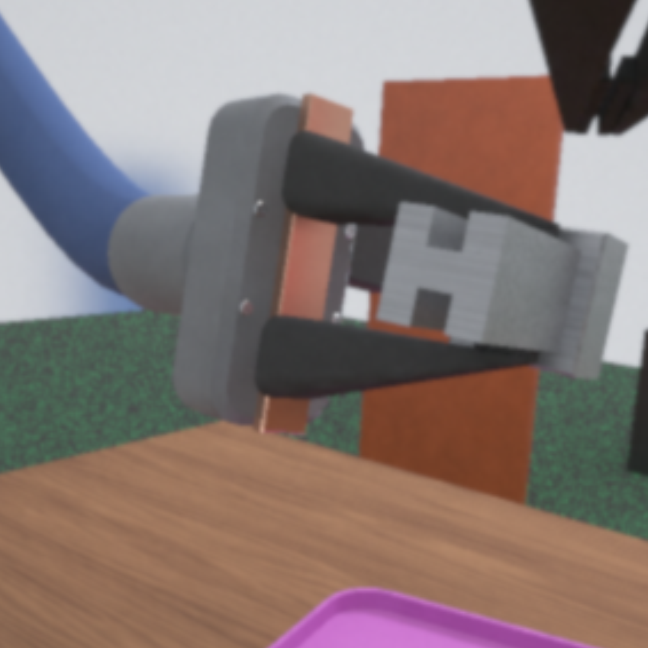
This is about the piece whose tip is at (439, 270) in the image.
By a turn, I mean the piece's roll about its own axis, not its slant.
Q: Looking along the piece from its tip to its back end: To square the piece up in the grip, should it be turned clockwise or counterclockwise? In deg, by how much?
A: counterclockwise, 3.3°
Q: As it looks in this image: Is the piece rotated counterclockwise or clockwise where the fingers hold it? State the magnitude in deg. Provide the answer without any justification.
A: clockwise, 3.3°
